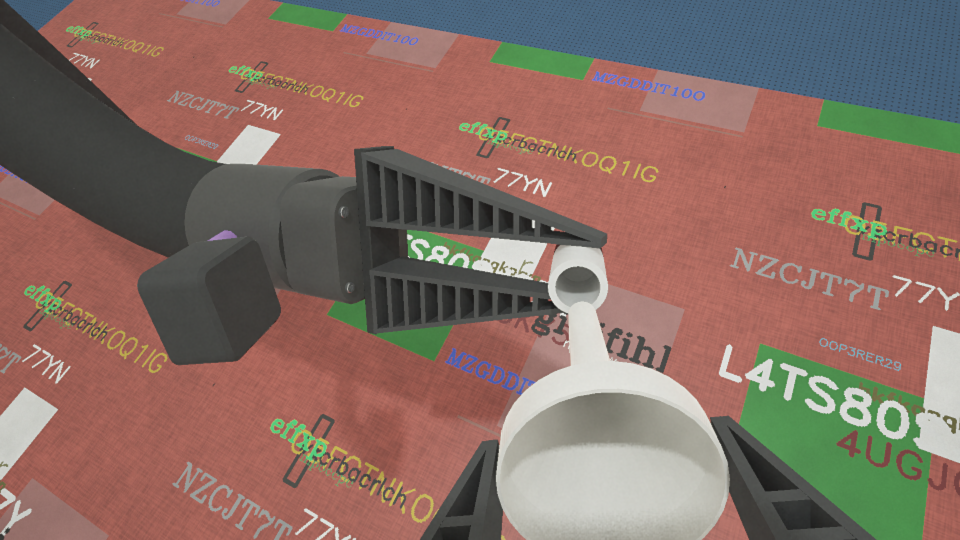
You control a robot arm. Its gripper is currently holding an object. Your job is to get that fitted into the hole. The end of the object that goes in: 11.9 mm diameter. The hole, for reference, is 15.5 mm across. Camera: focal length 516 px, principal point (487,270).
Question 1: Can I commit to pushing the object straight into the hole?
Not yet. Swing the object's tail end 3.6° left and 3.5° toward the camera, pivoting on its tip. Move the object 1.5 mm left and 9.0 mm toward the camera. Then push it straight in.
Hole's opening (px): (577,287)
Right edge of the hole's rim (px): (600,287)
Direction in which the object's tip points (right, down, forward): [0.10, -0.35, 0.93]
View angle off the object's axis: 25.6°
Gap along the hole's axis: 2.2 mm
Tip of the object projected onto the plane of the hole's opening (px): (582,311)
